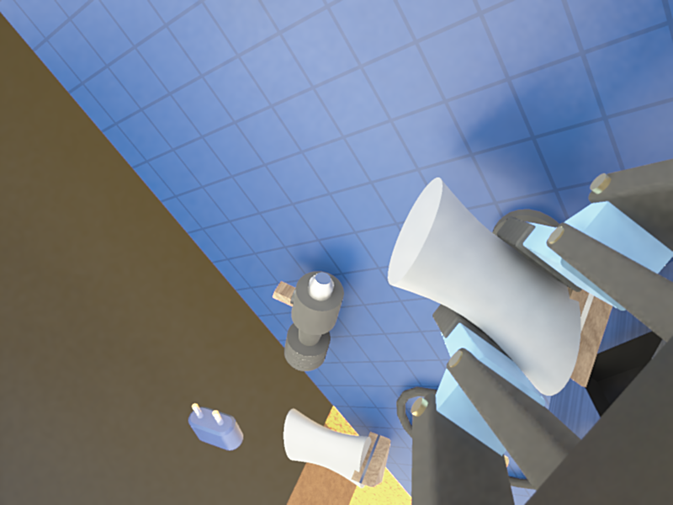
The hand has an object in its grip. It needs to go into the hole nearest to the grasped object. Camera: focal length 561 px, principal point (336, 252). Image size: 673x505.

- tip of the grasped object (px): (578, 345)
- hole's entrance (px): (615, 372)
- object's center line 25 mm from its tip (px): (514, 298)
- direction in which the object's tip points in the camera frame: [0.81, 0.58, 0.11]
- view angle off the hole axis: 56°
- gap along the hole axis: 14.9 mm
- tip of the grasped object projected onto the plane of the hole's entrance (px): (615, 372)
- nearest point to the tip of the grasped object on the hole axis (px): (578, 345)

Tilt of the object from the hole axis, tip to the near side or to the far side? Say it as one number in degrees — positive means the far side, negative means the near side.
0

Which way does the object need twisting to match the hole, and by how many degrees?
Clockwise, 17°

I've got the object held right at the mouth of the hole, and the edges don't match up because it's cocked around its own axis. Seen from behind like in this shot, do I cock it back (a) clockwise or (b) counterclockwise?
a
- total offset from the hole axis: 0.2 mm
